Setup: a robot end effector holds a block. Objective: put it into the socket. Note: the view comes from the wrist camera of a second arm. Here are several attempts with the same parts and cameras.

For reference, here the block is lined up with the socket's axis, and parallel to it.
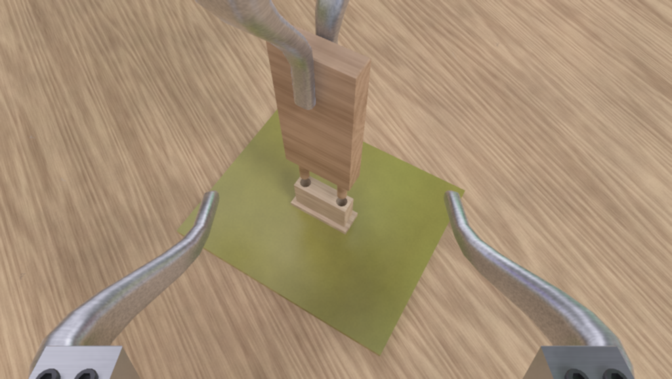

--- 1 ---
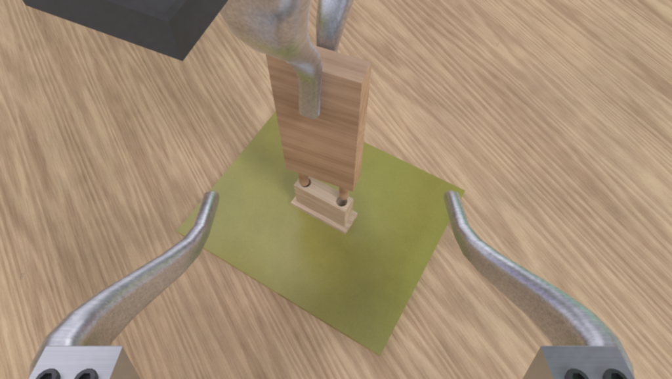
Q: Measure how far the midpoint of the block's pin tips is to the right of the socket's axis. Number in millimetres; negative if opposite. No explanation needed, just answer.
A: 0.2
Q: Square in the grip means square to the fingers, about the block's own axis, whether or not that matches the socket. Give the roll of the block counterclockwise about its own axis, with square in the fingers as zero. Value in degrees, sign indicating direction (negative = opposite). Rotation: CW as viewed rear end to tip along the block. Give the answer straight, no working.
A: 0.0
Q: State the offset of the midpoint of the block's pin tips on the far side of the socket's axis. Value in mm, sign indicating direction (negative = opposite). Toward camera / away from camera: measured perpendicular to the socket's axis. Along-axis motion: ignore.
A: 0.2
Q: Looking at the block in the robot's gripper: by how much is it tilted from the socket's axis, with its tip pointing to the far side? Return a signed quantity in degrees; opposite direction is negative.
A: 0.0
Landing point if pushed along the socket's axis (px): (323, 191)
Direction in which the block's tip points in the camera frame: [0.00, 0.48, 0.88]

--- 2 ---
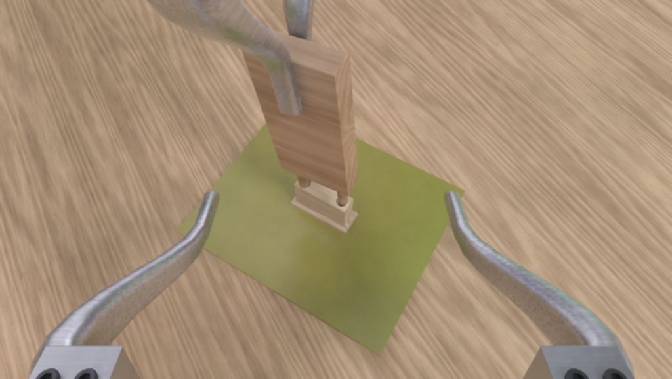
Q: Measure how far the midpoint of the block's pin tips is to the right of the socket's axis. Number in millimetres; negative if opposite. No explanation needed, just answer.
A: 0.0
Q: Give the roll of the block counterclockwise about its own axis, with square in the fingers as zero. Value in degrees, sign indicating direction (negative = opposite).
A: -8.7
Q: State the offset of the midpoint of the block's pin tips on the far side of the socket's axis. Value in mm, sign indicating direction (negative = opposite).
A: -5.9
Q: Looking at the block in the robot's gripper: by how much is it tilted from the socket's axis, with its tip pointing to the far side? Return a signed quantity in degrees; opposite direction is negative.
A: -1.5
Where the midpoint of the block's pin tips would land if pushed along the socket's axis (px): (323, 203)
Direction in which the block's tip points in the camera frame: [0.09, 0.50, 0.86]

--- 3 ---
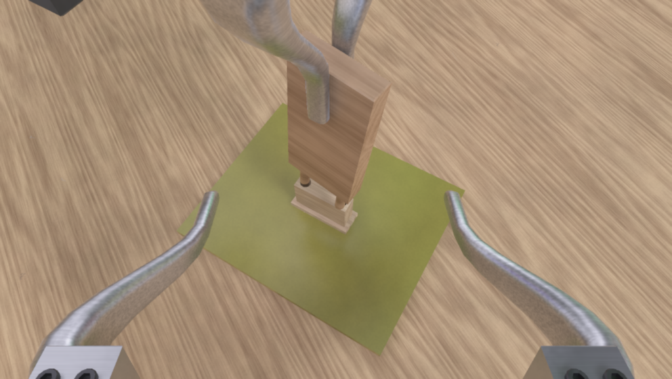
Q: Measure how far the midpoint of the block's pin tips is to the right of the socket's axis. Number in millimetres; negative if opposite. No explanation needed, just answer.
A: -0.7
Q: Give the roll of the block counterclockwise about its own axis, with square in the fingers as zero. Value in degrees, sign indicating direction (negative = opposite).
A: -6.1
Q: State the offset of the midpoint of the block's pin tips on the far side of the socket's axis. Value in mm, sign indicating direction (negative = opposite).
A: -4.0
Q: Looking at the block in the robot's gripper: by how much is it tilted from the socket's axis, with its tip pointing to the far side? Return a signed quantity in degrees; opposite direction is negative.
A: 1.9
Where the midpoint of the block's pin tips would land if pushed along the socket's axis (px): (322, 199)
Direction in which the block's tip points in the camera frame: [-0.08, 0.45, 0.89]

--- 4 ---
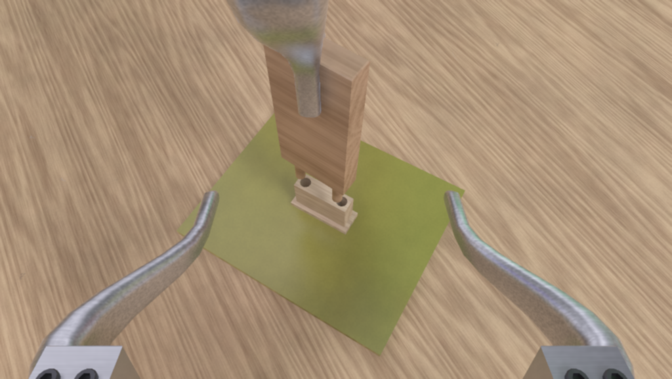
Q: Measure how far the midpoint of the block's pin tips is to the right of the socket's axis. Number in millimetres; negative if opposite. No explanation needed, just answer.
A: -2.0
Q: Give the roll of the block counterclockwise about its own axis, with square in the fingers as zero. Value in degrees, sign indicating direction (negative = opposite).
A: -31.0
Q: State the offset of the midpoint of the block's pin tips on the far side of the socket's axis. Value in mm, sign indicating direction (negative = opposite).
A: -3.3
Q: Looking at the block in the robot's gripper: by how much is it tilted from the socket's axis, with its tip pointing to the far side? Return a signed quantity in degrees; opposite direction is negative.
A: 0.7
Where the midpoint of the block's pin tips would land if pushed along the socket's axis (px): (319, 198)
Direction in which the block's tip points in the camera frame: [-0.01, 0.47, 0.88]

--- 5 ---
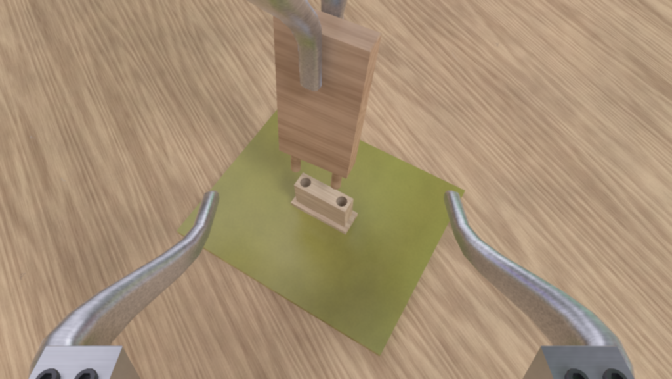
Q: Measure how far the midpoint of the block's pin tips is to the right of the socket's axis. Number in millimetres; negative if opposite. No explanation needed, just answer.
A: -3.2
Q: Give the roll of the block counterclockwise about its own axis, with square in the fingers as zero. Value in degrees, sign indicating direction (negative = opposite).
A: 1.1
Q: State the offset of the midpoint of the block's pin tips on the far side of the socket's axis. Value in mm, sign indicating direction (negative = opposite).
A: 2.1
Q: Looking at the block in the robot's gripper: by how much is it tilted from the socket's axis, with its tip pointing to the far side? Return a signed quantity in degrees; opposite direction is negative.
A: -2.4
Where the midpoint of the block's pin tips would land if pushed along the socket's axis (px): (316, 188)
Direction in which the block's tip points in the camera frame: [-0.07, 0.52, 0.85]

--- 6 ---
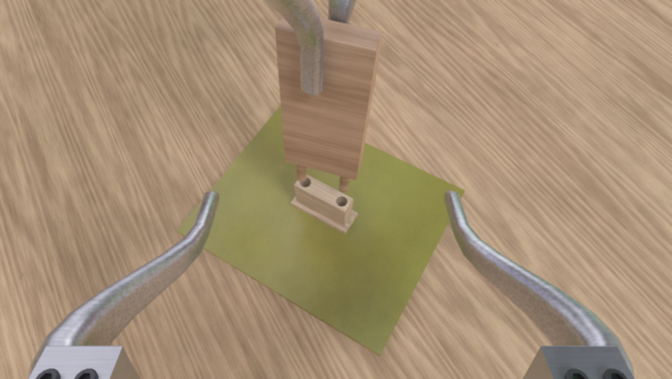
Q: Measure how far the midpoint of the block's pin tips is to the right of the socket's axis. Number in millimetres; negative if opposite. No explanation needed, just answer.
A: -0.3
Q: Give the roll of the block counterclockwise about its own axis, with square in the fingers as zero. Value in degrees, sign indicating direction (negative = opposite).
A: 14.7
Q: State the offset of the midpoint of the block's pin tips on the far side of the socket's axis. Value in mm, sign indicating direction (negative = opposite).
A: 0.0
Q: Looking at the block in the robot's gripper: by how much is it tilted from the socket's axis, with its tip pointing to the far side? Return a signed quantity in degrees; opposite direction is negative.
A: -4.3
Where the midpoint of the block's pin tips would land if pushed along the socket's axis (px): (322, 191)
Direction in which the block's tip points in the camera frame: [-0.04, 0.54, 0.84]

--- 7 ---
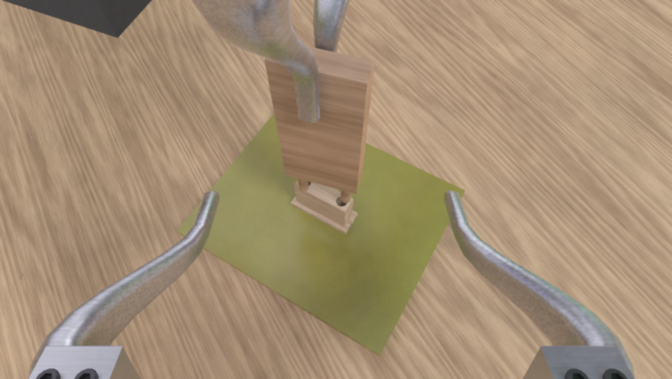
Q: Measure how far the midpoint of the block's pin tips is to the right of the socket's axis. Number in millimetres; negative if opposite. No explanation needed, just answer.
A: 0.5
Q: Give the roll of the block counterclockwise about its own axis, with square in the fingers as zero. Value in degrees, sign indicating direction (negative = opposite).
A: 5.8
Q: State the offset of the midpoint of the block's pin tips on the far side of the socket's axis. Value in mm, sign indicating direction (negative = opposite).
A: -3.4
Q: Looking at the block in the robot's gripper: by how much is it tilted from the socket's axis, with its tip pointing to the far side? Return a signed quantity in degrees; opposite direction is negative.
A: 0.0
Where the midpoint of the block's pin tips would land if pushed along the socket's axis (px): (324, 198)
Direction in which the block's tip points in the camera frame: [0.00, 0.48, 0.88]
